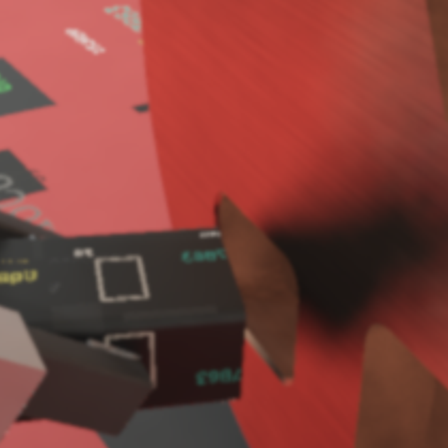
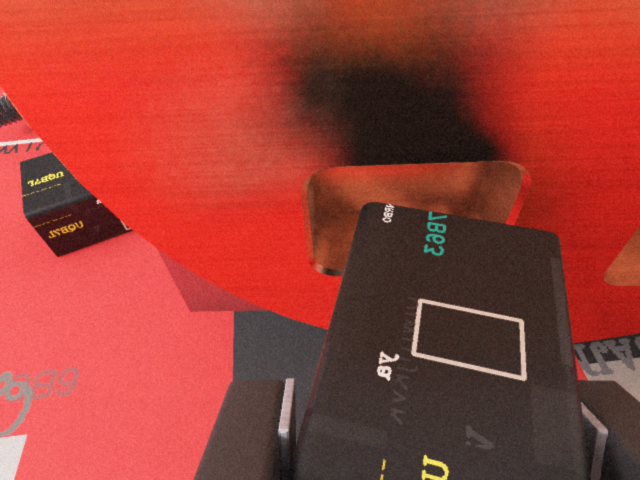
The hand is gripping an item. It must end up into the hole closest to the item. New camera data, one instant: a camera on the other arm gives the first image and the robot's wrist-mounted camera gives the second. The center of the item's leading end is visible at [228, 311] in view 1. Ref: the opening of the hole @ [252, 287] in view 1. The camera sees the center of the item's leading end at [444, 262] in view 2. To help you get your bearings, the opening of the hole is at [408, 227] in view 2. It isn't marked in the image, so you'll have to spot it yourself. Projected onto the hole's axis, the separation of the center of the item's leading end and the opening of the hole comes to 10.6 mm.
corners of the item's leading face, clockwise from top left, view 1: [216, 221], [247, 312], [241, 405], [213, 310]
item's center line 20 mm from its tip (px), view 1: [153, 317]
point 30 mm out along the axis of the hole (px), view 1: [150, 314]
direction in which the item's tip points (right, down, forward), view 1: [0.97, -0.09, 0.23]
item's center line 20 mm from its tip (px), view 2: [438, 337]
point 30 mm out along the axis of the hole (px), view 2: [426, 337]
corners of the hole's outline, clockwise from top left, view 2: [304, 172], [533, 164], [490, 270], [314, 274]
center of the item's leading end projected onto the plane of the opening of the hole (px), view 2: [437, 227]
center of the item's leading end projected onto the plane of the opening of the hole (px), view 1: [263, 301]

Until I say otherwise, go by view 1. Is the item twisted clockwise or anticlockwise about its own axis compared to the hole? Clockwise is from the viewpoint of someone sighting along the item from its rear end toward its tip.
clockwise

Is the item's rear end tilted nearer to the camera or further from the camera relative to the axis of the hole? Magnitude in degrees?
9.8 deg further

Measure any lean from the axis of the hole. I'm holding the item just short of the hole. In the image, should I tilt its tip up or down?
Up

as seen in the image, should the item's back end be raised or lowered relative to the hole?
it should be lowered.

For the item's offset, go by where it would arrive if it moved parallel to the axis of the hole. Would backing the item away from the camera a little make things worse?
No

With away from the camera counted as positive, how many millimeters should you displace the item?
5.4 mm

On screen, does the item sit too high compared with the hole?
No

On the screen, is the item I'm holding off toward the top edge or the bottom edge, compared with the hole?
bottom

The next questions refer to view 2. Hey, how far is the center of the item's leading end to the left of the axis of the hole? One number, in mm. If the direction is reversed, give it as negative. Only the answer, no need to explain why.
-6.8

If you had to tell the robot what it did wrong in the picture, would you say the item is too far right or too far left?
I'd say it's too far right.

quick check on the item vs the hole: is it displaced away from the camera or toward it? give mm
away from the camera, 2.1 mm

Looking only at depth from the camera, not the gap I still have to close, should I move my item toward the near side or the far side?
Toward the near side.
